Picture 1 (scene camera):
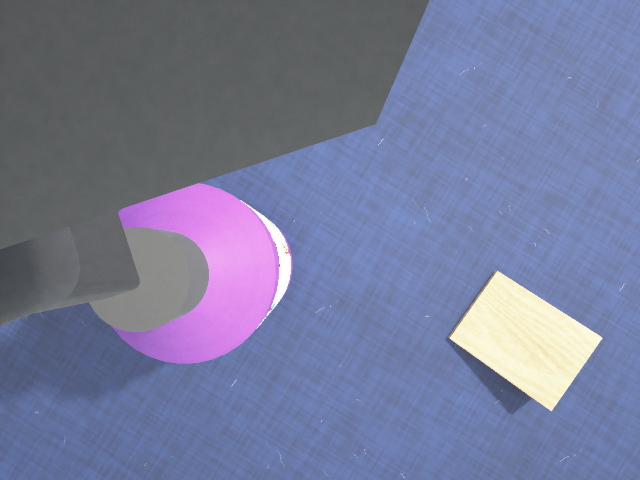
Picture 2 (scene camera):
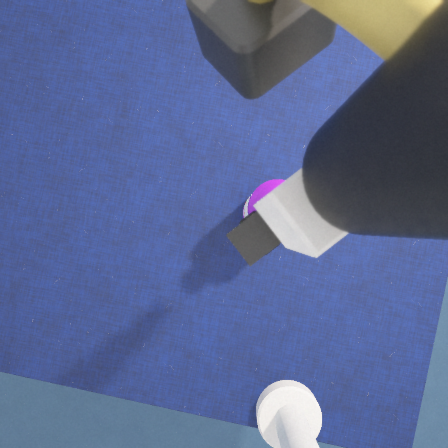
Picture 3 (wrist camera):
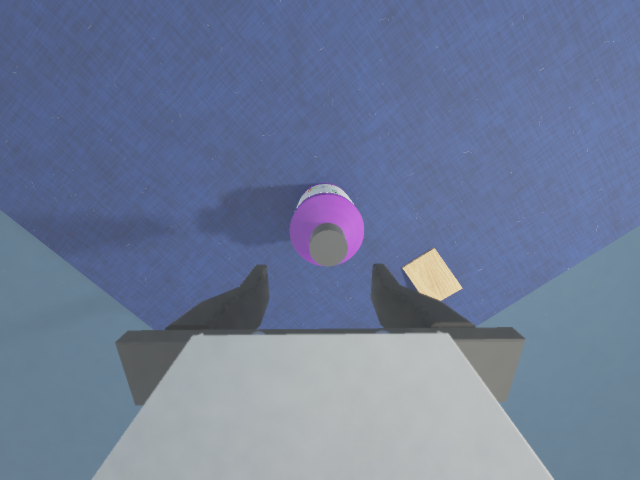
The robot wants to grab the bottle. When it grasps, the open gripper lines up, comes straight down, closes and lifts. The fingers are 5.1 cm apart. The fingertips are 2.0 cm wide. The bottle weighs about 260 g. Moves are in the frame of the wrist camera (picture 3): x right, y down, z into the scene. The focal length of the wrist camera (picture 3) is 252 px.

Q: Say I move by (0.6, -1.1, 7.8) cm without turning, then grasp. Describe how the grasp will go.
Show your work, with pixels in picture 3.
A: Open fingertips: (295, 253) and (359, 252)
Their height above the table: 12.1 cm
Way in: clear.
The fingers overlap it by 1.8 cm from their tips.
Width at the pads: 2.7 cm
Once gripped, the pads press on it about 5° from head-on.
Weight: about 260 g
Center of mass: (325, 220), 0.8 cm horizontally from the middle of where it's gripped
The pads can hold that.
Answer: It's held firmly, and lifts cleanly.

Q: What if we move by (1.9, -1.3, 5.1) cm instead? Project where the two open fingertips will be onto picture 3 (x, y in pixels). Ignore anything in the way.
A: (310, 252) and (384, 251)

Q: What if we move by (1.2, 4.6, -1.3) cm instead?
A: (288, 392) and (403, 391)

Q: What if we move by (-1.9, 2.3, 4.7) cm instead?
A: (255, 304) and (329, 304)
